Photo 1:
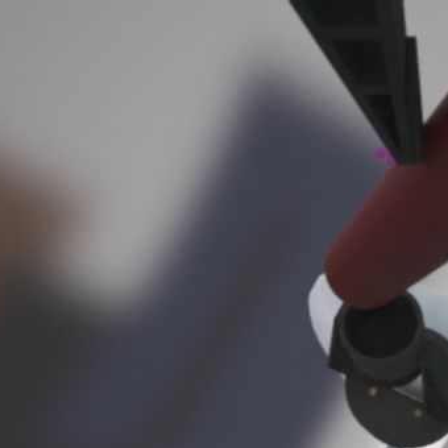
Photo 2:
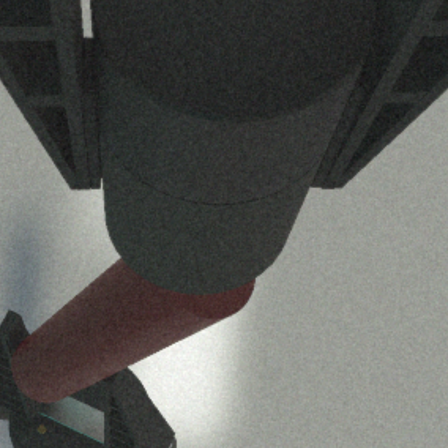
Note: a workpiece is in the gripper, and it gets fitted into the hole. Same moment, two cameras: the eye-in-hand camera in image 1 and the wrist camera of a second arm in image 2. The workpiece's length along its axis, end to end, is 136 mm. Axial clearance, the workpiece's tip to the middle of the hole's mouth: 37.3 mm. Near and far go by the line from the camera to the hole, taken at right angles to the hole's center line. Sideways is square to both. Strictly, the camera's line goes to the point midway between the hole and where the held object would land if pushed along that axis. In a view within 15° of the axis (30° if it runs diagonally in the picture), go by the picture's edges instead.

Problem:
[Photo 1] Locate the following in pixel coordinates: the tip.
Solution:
(363, 270)
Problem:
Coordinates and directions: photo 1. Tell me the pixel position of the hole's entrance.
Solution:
(380, 322)
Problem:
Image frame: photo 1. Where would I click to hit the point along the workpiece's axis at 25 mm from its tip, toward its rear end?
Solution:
(383, 252)
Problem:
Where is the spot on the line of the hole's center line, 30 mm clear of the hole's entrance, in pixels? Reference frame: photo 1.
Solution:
(371, 299)
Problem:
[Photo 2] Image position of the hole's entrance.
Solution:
(197, 209)
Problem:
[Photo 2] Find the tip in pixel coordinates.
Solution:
(207, 262)
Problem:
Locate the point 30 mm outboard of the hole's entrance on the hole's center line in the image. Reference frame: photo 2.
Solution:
(186, 275)
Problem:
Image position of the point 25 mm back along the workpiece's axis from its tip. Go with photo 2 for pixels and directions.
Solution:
(162, 291)
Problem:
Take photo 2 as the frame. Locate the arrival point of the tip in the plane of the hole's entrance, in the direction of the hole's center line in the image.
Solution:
(225, 178)
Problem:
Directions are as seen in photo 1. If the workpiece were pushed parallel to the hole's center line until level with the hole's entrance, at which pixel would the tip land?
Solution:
(376, 303)
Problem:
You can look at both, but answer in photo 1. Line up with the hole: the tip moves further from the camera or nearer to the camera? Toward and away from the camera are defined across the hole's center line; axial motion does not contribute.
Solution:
nearer
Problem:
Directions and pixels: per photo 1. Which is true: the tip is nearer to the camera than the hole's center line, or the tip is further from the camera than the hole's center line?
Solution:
further
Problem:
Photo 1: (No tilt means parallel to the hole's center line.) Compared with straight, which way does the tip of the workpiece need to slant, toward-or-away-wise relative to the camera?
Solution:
Toward the camera
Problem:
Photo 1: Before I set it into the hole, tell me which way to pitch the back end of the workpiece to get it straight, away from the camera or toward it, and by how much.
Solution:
Away from the camera by 16°
